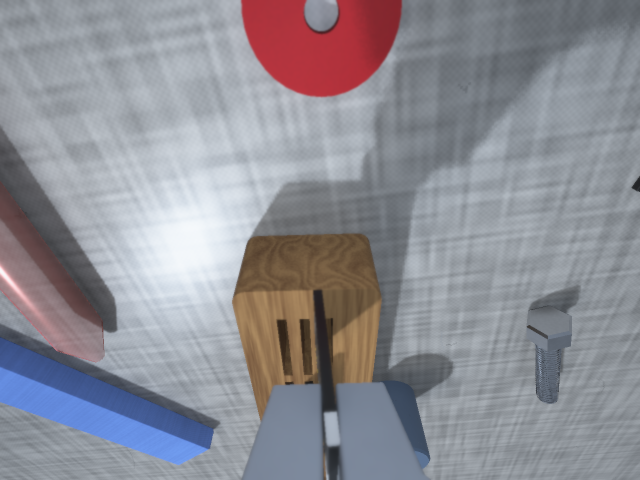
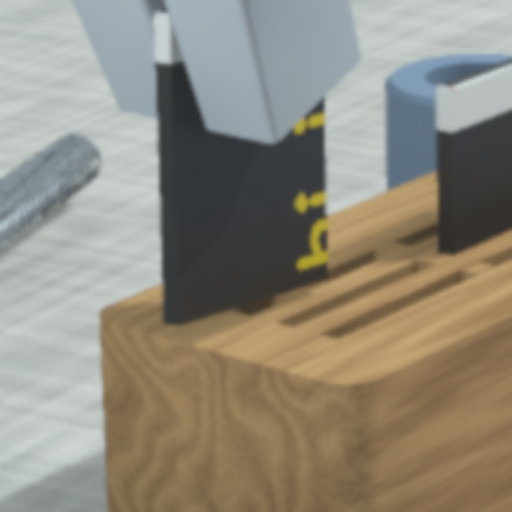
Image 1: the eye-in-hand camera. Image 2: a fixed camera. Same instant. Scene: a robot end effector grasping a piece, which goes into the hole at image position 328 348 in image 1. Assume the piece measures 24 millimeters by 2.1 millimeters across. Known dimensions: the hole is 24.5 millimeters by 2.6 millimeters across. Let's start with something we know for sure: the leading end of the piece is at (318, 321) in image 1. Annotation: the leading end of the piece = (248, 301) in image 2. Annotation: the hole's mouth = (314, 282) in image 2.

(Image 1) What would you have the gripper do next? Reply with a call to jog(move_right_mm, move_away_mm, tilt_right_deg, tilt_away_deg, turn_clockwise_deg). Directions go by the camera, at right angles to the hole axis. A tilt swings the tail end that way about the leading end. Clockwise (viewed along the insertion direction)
jog(2.3, 13.8, -4, -5, 0)
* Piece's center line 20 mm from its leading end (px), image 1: (326, 402)
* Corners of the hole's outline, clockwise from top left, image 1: (322, 318), (332, 318), (332, 374), (323, 374)
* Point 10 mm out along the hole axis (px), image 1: (329, 381)
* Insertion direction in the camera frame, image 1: [-0.02, -0.59, 0.81]
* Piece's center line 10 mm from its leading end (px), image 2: (245, 207)
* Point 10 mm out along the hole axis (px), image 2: (312, 193)
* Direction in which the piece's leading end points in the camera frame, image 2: [0.02, 0.99, 0.16]
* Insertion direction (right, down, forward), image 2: [0.02, 0.97, 0.26]
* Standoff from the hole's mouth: 2.3 mm
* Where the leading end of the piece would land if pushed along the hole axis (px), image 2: (248, 322)
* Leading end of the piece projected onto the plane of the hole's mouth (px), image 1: (318, 314)
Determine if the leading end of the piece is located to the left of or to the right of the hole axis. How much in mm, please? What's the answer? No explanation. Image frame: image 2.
Left, 7.1 mm
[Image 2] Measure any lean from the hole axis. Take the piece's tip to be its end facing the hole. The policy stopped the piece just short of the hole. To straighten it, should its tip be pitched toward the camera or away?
Its tip should be pitched away from the camera.
